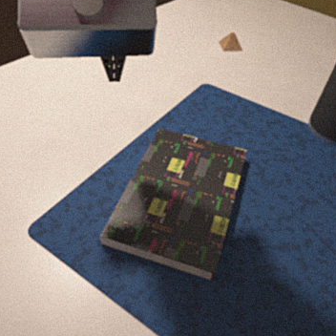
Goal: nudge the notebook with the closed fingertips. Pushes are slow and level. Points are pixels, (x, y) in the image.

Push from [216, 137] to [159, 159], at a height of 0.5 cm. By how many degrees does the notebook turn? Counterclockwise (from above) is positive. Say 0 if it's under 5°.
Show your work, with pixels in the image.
In the image, it goes mostly left.
The center of mass is at [181, 192].
The push's line passes above the center of mass.
Pushing left, above the center of mass, turns it counterclockwise.
Answer: 25
